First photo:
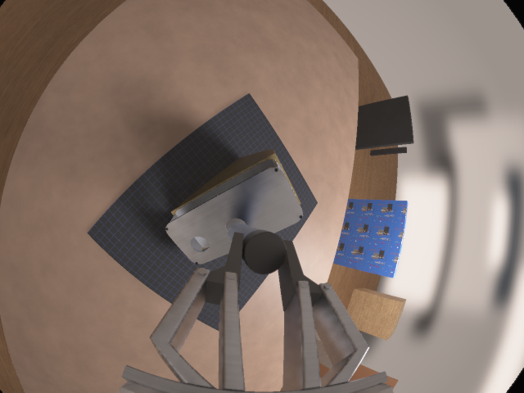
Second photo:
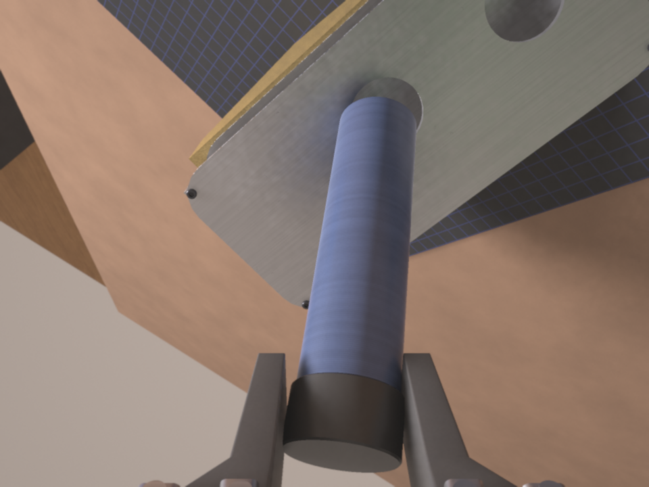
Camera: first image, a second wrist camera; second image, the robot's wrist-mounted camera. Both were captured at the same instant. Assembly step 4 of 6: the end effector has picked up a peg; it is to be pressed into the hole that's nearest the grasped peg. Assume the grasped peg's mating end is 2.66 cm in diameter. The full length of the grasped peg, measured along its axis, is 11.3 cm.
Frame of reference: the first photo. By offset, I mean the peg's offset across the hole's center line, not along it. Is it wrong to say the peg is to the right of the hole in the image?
No
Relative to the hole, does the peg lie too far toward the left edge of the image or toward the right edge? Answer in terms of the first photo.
It lies too far toward the right edge.
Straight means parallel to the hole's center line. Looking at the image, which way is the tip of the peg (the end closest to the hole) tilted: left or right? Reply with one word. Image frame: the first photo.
left
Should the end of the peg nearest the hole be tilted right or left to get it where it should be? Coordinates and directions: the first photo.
right
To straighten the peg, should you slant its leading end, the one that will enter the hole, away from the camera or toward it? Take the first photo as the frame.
toward
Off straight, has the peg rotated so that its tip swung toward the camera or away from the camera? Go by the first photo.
Away from the camera
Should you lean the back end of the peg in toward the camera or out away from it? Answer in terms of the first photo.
away
